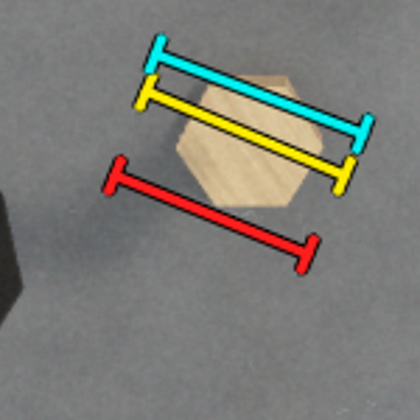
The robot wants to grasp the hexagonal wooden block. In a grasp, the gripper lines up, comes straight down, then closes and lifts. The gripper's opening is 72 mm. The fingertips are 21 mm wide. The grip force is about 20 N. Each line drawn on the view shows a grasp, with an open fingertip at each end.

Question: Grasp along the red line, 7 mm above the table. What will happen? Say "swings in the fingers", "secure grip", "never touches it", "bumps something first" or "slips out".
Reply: slips out
